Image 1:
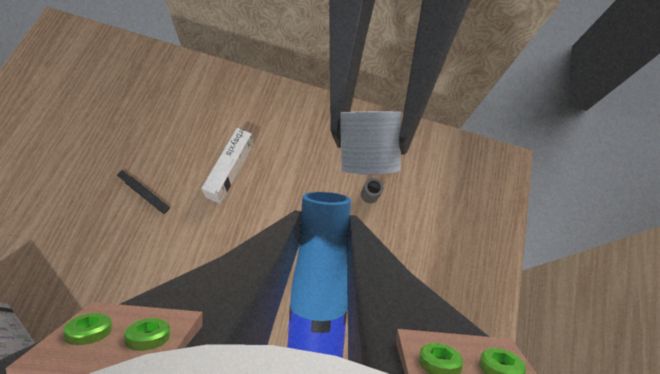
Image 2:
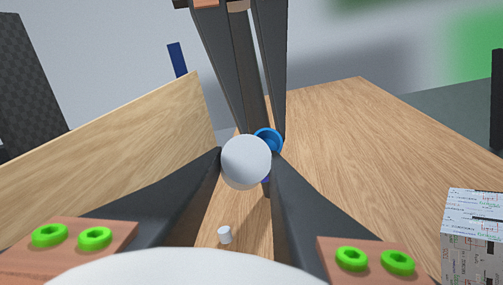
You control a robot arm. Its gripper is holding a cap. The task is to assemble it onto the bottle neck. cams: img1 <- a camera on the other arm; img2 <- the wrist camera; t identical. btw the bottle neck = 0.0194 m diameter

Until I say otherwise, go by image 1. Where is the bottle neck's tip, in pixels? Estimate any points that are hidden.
(326, 197)

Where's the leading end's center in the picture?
(370, 169)

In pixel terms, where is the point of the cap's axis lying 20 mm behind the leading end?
(370, 122)

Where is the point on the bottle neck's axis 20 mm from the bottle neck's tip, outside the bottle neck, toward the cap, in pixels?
(330, 146)

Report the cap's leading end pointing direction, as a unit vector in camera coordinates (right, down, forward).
[0.02, 0.98, 0.19]

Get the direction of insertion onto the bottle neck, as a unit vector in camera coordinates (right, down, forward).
[-0.07, 0.97, 0.21]

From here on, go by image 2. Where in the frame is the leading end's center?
(242, 168)

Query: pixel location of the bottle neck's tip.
(267, 142)

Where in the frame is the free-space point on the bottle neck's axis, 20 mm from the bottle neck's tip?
(269, 132)

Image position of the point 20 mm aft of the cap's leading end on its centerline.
(245, 160)

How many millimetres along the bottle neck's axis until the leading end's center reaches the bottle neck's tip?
9.8 mm

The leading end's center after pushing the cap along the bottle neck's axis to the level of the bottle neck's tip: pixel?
(242, 171)

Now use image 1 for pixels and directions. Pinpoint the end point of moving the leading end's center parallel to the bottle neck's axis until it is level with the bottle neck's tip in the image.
(368, 192)

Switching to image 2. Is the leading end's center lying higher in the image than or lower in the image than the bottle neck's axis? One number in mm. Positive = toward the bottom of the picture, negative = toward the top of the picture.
17.8

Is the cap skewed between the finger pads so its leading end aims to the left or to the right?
left

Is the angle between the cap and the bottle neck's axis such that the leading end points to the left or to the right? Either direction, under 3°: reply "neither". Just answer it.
left

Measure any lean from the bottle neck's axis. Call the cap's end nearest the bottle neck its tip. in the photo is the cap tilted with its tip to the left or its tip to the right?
left

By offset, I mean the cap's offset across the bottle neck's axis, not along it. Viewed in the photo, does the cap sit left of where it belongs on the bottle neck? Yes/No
Yes

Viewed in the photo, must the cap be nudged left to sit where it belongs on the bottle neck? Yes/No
No
